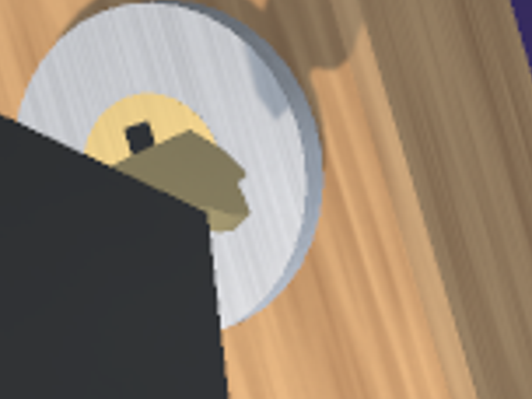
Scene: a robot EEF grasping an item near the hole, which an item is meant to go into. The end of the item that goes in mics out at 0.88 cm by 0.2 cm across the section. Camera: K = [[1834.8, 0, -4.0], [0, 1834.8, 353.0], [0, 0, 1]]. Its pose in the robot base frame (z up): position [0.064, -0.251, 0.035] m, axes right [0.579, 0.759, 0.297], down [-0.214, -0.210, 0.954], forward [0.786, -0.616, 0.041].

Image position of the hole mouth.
(151, 175)
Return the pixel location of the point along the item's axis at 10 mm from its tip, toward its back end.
(190, 191)
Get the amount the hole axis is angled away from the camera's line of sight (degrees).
31.9°
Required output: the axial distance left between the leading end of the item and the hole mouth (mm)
7 mm
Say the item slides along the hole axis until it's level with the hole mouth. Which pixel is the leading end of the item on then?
(268, 159)
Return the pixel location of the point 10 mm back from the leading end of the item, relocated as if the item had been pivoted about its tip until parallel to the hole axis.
(168, 187)
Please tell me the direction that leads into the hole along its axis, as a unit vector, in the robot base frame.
[1.00, 0.00, 0.00]
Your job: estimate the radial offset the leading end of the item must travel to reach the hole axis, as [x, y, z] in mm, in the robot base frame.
[0.0, -11.8, -1.9]
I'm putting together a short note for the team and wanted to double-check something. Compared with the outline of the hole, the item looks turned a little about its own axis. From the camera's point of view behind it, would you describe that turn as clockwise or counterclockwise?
Counterclockwise
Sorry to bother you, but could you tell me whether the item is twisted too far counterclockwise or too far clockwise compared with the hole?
Counterclockwise
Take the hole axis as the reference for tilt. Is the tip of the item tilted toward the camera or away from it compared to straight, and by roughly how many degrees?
Away from the camera, 10.5°
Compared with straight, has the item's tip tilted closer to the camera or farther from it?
Farther from the camera.
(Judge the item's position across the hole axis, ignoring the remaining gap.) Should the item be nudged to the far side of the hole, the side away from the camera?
Yes
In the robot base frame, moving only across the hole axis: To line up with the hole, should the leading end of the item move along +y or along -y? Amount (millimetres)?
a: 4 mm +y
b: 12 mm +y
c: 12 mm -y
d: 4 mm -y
c
